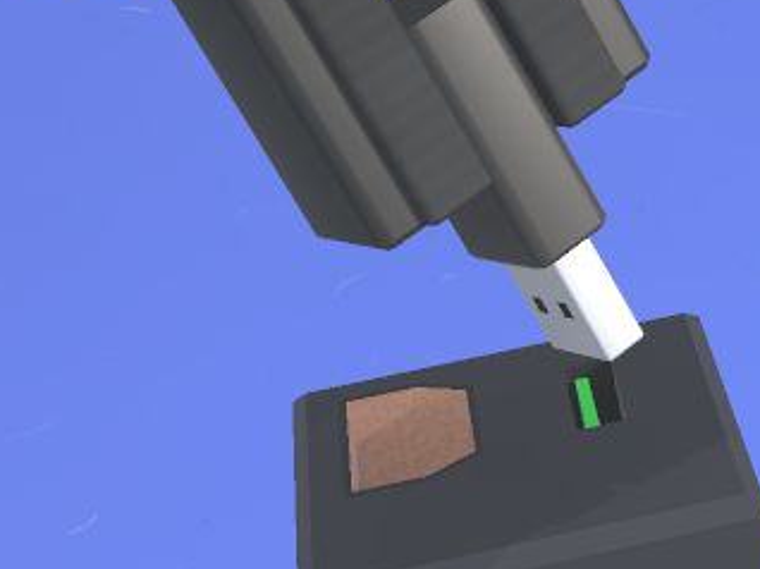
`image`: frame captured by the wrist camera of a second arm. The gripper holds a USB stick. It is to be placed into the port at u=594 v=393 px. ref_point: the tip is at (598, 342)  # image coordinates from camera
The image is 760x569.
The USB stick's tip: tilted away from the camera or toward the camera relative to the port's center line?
toward
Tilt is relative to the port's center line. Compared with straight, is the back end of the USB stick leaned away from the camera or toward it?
Away from the camera
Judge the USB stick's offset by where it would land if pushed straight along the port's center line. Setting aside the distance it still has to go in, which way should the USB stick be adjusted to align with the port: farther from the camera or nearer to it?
Farther
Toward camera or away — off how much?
9.8 mm toward the camera.
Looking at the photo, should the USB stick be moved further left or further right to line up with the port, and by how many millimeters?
Further left, 1.4 mm
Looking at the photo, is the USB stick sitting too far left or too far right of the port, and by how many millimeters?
Too far right, 1.4 mm
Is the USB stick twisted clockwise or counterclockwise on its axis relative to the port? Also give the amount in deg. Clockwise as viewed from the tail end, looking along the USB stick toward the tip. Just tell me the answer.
counterclockwise, 26.3°
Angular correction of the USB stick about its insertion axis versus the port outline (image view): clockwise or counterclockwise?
clockwise
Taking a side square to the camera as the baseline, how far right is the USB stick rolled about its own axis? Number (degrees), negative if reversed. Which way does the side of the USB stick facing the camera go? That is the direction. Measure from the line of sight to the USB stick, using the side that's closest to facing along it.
20.3
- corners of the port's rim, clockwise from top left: (562, 368), (610, 358), (627, 419), (577, 430)
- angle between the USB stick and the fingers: 0.0°
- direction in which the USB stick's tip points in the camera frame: [0.46, 0.84, 0.30]
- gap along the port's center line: 11.3 mm
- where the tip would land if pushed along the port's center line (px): (617, 441)
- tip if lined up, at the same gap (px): (576, 297)
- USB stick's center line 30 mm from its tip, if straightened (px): (546, 59)
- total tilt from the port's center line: 19.9°
